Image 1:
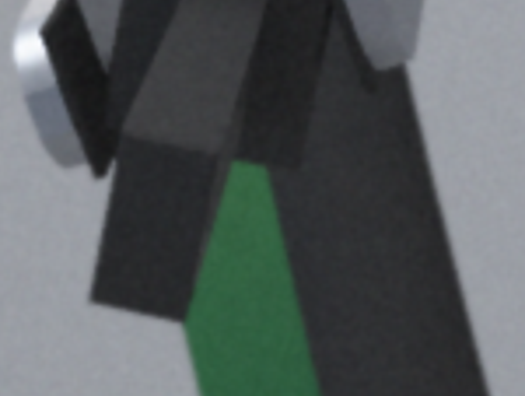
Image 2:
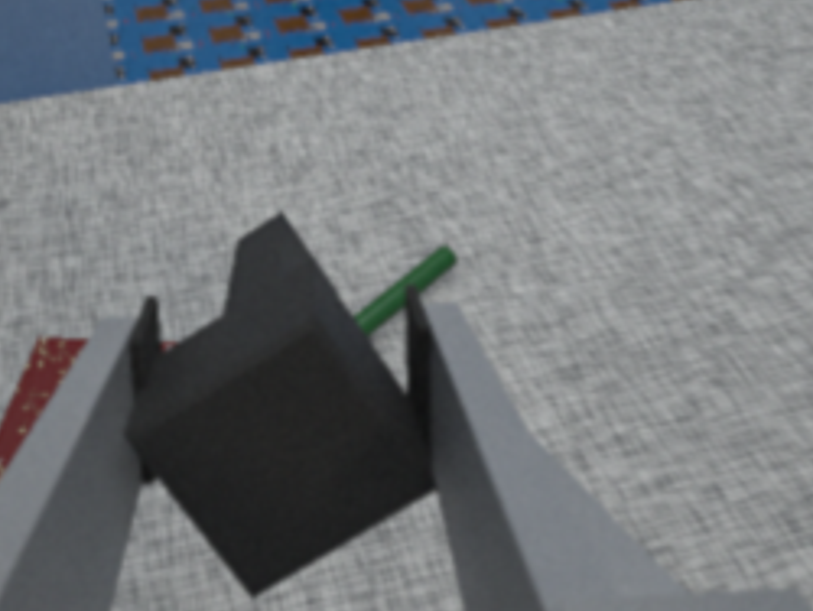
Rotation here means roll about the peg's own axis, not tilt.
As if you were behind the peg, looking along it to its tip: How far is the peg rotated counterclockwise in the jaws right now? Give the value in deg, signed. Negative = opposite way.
+31
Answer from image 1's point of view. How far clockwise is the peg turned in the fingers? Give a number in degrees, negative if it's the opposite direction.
+31
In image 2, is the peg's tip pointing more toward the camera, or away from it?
away
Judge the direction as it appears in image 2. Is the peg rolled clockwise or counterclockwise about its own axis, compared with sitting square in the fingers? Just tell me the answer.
counterclockwise
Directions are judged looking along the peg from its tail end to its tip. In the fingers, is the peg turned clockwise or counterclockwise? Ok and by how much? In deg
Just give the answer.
counterclockwise, 31 degrees
